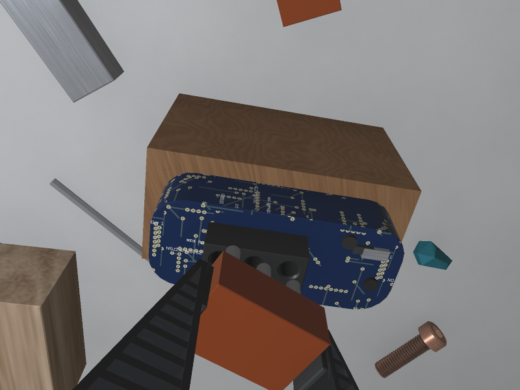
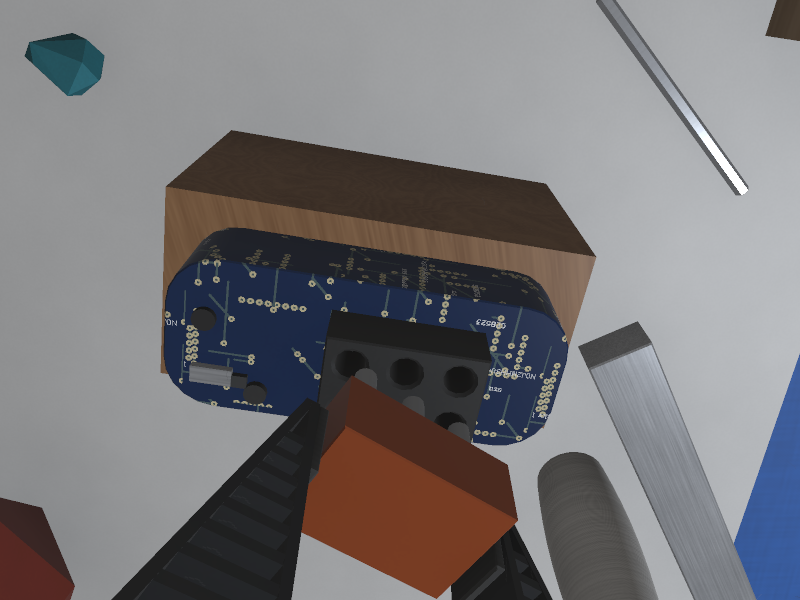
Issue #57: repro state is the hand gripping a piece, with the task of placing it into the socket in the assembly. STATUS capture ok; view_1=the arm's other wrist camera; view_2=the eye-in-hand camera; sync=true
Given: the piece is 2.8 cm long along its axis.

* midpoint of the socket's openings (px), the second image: (400, 396)
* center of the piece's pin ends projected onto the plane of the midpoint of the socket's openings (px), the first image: (253, 270)

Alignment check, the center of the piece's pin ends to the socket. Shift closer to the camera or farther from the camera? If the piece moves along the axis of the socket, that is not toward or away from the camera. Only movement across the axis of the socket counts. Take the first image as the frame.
farther

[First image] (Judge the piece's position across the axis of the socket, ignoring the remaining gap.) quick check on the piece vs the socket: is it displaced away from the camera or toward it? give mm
toward the camera, 3.5 mm
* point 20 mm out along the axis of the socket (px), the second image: (399, 453)
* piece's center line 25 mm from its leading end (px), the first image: (251, 335)
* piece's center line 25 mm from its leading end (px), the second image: (394, 507)
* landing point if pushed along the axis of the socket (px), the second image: (397, 410)
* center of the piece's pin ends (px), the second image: (397, 423)

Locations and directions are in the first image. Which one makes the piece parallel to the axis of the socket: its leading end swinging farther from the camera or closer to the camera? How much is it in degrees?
closer, 2°

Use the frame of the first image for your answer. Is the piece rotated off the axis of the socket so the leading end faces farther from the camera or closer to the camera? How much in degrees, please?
farther, 2°
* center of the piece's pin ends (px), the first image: (253, 280)

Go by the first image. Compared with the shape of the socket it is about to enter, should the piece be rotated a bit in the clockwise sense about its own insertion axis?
No

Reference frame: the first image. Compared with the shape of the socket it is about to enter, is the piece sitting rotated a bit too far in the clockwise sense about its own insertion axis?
Yes
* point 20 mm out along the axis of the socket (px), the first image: (249, 321)
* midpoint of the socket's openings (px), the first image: (251, 278)
